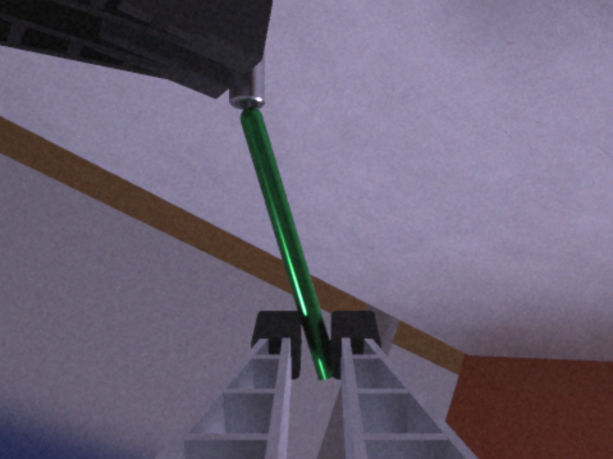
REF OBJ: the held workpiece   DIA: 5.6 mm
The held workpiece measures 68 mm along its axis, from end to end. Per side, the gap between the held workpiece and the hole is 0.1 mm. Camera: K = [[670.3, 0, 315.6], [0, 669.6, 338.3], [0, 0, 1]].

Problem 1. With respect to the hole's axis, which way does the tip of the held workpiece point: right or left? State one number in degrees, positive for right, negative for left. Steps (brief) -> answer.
Tip at (248, 107)
50 mm back along its center line: (308, 306)
If it were straight, that would be at (247, 315)
The difference has a component of 61.3 px right
At about 4.12 px/mm, that's 61.3 / 4.12 = 14.9 mm
Its tail end leans asin(14.9 / 50) = 17° that way, so its tip points left
Answer: -17
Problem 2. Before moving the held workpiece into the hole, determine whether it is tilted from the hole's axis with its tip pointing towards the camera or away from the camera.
Towards
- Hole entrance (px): (247, 104)
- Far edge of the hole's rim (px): (247, 108)
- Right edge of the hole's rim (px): (259, 104)
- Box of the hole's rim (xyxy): [234, 99, 259, 108]
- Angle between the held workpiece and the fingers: 73°
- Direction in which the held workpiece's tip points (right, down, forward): [-0.29, -0.95, -0.10]
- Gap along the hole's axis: 0.3 mm
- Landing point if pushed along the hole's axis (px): (248, 106)
